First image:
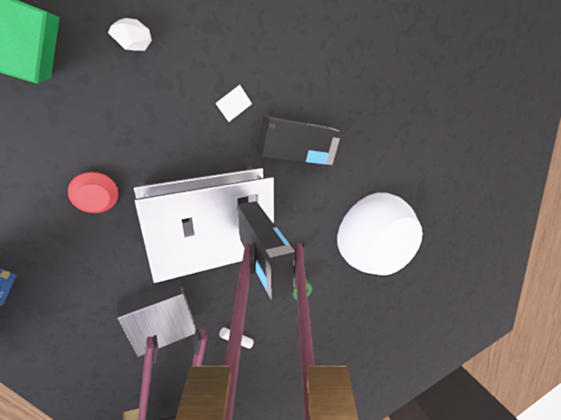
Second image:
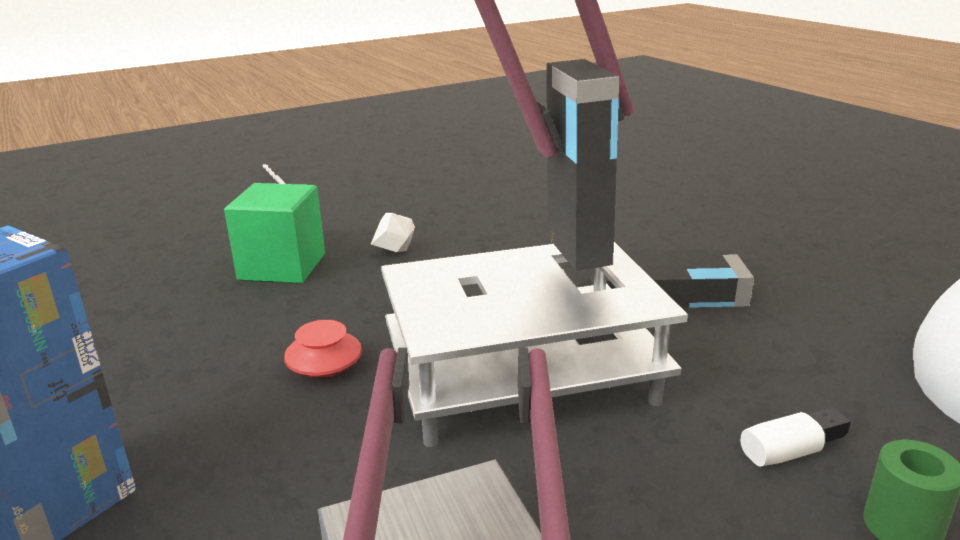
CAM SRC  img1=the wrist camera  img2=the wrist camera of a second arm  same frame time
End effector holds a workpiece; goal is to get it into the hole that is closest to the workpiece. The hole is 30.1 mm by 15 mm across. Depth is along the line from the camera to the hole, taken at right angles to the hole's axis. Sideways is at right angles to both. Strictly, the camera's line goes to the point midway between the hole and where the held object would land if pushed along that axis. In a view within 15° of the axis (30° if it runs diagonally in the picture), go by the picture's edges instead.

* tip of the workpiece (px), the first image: (248, 220)
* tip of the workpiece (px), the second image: (579, 251)

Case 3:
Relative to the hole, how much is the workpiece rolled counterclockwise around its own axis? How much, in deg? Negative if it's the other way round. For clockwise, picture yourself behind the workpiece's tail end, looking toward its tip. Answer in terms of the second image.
0
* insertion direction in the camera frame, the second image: [0.02, 0.89, 0.45]
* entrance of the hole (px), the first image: (248, 215)
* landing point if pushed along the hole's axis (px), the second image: (578, 271)

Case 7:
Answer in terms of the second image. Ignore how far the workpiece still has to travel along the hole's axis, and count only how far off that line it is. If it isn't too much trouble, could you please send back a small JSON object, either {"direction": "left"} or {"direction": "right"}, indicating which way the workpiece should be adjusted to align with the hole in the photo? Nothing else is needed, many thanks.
{"direction": "right"}
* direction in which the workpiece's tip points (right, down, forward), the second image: [0.05, 0.89, 0.45]
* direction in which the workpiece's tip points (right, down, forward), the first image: [-0.37, -0.43, 0.83]
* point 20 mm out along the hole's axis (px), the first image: (257, 228)
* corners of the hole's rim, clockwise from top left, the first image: (237, 198), (257, 194), (258, 230), (240, 234)
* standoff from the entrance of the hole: 8.1 mm
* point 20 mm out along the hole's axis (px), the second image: (589, 220)
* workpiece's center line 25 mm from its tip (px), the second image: (580, 186)

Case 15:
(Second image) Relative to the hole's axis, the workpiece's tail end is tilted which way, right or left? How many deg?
2° left

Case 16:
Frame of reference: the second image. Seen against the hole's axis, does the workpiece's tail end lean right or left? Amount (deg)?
2° left
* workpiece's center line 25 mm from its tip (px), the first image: (259, 238)
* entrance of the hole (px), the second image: (586, 270)
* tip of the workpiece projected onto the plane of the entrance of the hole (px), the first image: (244, 215)

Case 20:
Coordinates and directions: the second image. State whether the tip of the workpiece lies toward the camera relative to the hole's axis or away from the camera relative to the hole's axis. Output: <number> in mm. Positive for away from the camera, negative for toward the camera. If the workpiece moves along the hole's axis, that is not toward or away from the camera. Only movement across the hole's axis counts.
-1.0
